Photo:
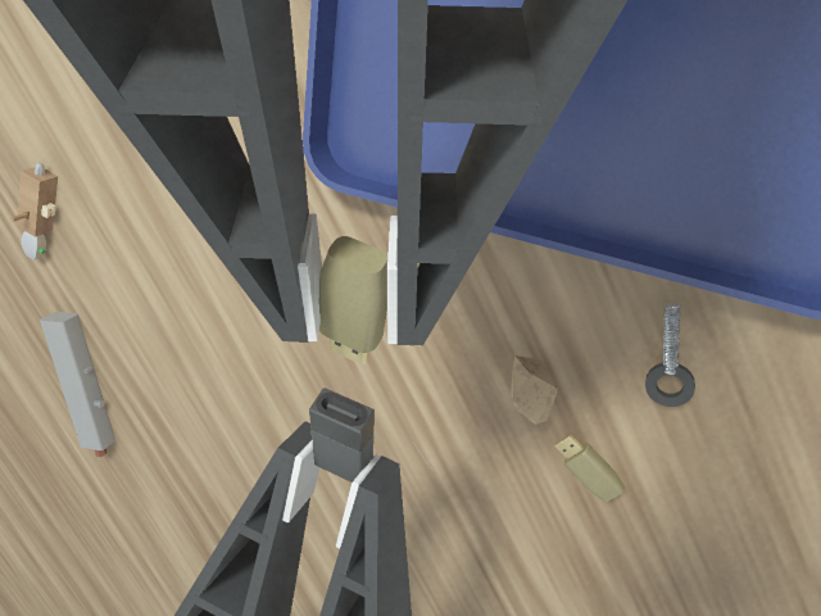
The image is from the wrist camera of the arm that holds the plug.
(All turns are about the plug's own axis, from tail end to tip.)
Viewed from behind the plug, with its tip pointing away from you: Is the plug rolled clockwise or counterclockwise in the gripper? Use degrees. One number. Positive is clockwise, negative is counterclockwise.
23
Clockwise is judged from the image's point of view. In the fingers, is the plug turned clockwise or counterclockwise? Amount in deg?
Clockwise, 23°
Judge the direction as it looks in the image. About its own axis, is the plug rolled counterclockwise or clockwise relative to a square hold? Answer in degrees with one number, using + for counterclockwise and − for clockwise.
-23
